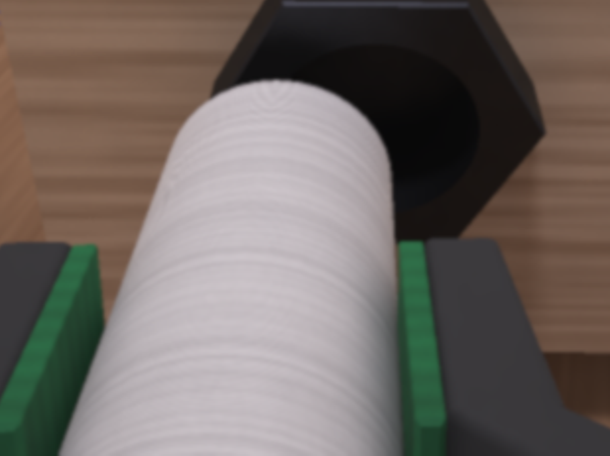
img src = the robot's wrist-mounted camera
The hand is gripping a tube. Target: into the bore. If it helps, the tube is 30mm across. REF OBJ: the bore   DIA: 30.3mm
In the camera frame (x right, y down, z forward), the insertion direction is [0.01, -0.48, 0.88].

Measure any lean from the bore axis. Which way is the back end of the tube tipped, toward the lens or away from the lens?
Toward the lens
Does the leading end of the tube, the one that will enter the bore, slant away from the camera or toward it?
away
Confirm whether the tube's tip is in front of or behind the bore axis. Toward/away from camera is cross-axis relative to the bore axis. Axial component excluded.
Behind
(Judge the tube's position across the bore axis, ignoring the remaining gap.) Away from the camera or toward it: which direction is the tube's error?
Away from the camera.
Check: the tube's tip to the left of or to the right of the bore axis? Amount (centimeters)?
Left, 1.27 cm
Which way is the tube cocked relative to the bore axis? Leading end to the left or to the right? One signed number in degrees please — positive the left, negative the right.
0
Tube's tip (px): [279, 181]
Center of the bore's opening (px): [374, 133]
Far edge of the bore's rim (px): [366, 214]
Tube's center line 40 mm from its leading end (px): [245, 406]
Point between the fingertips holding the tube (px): [252, 333]
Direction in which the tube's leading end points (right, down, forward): [0.00, -0.35, 0.94]
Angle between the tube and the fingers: 2 degrees
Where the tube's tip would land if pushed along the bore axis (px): [285, 137]
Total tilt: 8 degrees
